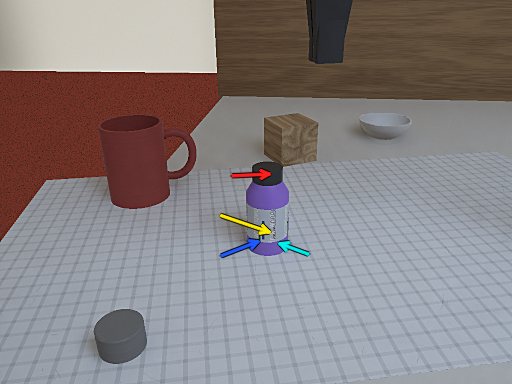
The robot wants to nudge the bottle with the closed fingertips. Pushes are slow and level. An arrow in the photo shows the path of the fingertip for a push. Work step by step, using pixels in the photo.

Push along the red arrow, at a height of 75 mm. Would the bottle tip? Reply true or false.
Center of mass: (267, 211)
Path: (232, 175) to (269, 174)
The push is 75 mm up, and the edge of the base is 20 mm past the center of mass.
Tipping takes table friction over about 0.3, and most tables have more.
Answer: true
